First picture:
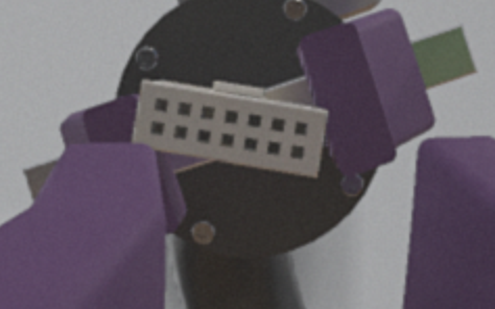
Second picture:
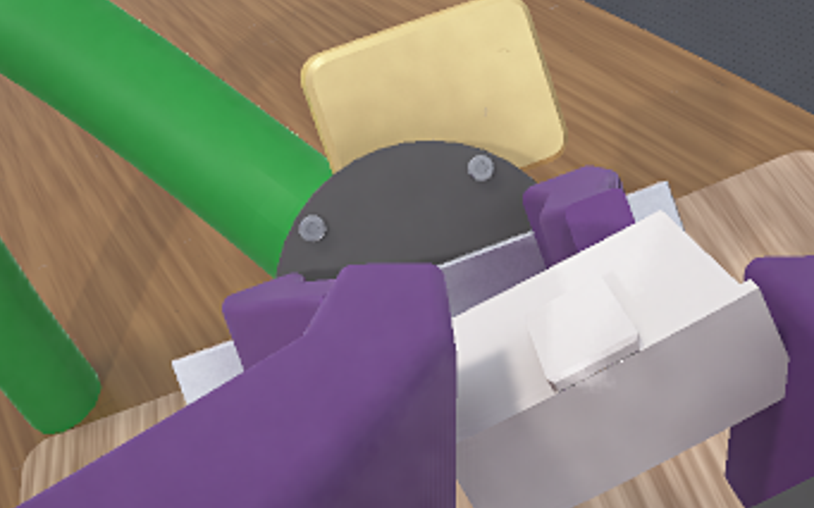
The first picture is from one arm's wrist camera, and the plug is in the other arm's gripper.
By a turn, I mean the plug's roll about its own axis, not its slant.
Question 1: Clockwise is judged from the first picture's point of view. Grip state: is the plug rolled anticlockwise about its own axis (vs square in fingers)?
No
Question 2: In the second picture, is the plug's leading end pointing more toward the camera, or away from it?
Away
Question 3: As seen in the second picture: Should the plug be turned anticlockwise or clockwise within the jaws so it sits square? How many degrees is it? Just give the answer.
28° clockwise
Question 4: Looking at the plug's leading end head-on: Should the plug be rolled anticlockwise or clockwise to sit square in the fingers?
Anticlockwise
